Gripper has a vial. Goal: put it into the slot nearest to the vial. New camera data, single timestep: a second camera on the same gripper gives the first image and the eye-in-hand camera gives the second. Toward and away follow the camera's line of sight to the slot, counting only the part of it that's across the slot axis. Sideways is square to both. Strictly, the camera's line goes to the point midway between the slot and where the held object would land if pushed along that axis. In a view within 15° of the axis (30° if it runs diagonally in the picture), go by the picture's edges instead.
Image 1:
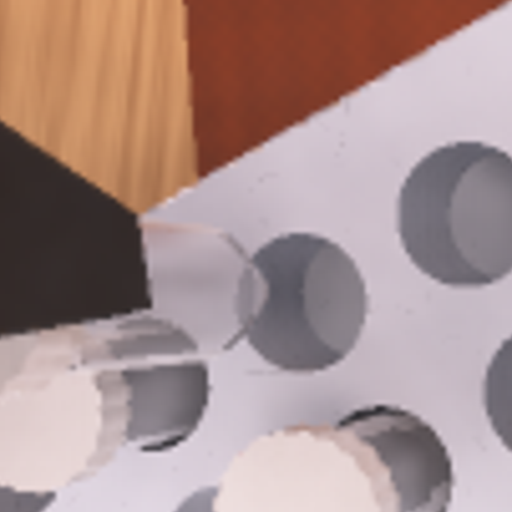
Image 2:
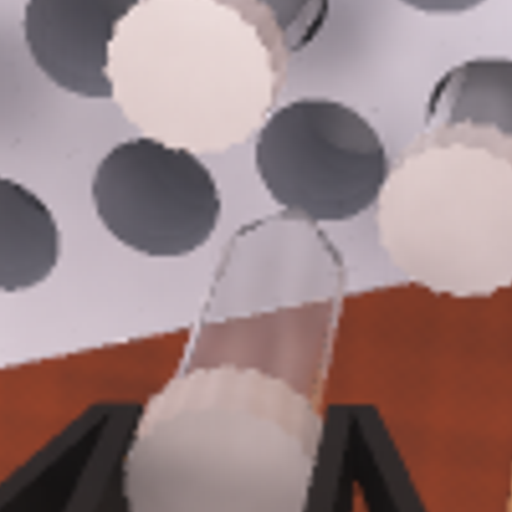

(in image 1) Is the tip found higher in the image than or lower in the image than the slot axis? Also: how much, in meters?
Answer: Higher, 0.0016 m
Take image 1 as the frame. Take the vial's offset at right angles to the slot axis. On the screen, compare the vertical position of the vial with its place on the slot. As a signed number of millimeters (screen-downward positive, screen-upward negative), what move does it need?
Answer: +1.6 mm
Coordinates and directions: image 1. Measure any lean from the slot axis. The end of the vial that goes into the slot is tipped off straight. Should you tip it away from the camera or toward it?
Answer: away
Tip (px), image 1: [255, 291]
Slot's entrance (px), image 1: [300, 303]
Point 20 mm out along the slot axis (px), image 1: [215, 314]
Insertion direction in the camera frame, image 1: [0.36, -0.04, 0.93]
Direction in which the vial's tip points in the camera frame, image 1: [0.46, -0.01, 0.89]
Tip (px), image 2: [296, 220]
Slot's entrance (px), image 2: [321, 161]
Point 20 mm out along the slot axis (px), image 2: [271, 248]
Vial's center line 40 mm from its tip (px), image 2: [225, 478]
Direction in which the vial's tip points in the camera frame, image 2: [0.00, -0.46, 0.89]
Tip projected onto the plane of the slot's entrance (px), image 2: [321, 175]
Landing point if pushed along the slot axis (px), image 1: [298, 286]
